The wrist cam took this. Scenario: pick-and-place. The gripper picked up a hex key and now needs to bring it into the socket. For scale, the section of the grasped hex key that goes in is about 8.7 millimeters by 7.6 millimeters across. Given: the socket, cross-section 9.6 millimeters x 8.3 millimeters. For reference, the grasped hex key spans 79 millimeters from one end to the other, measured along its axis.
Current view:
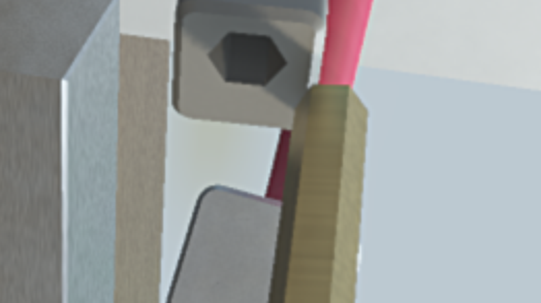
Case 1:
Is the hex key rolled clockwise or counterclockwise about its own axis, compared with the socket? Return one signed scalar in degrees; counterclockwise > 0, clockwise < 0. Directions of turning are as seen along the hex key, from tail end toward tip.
8
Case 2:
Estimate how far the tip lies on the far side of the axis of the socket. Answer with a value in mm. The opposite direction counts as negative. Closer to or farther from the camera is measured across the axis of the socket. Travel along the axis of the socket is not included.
6.0
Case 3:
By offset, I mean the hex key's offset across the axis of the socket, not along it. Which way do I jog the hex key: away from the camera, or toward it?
toward
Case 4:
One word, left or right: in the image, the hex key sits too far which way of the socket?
right
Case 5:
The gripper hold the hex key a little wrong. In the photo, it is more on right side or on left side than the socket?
Right side
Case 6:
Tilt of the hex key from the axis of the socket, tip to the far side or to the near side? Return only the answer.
far side
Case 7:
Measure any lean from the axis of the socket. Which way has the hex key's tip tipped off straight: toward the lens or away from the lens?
Away from the lens, by 8°.
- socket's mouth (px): (247, 59)
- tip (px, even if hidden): (331, 106)
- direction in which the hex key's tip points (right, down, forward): [0.16, -0.58, 0.80]
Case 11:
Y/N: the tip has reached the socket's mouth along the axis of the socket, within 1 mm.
yes
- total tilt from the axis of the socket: 8°
